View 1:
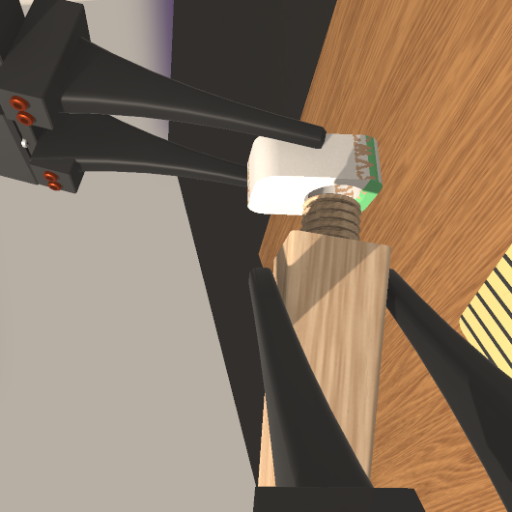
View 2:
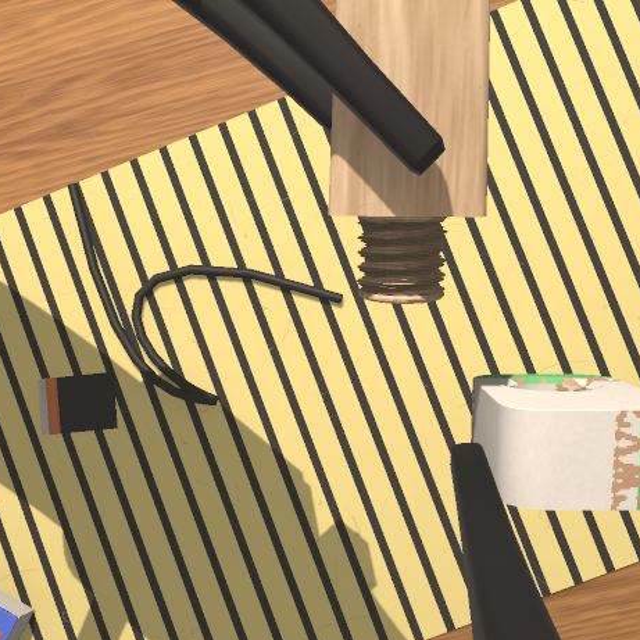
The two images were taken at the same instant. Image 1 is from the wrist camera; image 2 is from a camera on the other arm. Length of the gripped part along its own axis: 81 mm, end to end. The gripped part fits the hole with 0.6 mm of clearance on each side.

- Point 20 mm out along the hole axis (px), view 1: (338, 252)
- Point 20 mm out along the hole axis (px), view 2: (555, 280)
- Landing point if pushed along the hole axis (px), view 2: (399, 392)

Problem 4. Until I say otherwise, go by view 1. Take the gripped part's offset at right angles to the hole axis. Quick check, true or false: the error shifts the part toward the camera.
True

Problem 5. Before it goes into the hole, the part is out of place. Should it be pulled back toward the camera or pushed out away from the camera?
Pushed out
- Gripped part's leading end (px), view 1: (331, 205)
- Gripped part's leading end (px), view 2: (400, 296)
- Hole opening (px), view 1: (334, 198)
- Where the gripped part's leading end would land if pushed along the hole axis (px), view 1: (327, 151)

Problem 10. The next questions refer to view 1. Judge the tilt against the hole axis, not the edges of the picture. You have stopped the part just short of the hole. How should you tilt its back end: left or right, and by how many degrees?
Right, 8°
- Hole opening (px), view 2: (550, 383)
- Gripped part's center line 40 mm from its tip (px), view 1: (320, 346)
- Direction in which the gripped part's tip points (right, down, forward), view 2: [-0.01, 0.95, 0.31]
